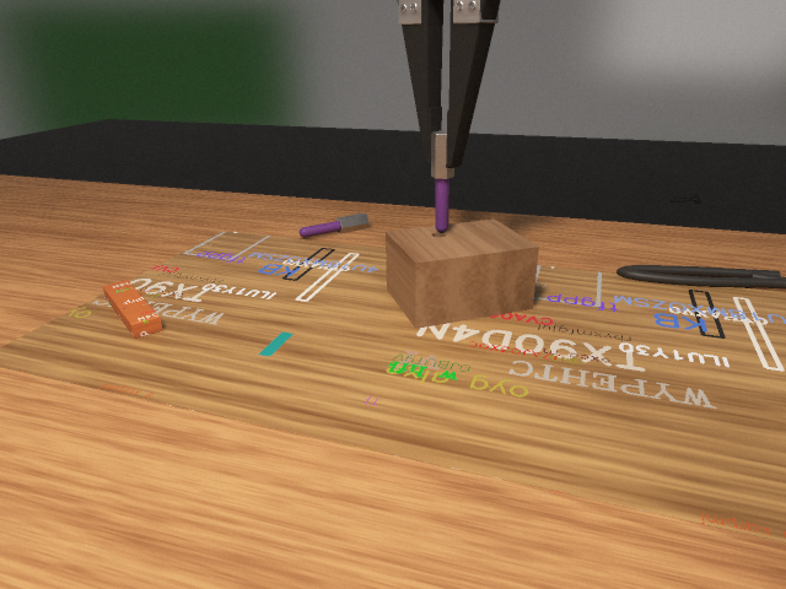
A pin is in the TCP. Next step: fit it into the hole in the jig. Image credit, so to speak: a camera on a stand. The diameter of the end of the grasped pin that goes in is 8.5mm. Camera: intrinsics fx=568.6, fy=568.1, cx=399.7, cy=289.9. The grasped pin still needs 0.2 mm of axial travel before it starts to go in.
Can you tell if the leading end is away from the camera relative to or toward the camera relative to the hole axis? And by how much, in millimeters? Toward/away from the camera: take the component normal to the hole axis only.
Unclear from this view: probably between 3.0 mm away and 13.0 mm away. I'd look again from closer, or from another side.
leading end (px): (441, 232)
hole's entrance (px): (439, 234)
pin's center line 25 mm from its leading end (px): (442, 193)
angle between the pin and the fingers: 0°
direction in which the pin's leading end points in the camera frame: [0.02, 0.91, 0.42]
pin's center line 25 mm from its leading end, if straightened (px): (442, 193)
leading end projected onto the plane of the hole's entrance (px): (441, 232)
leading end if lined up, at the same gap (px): (439, 234)
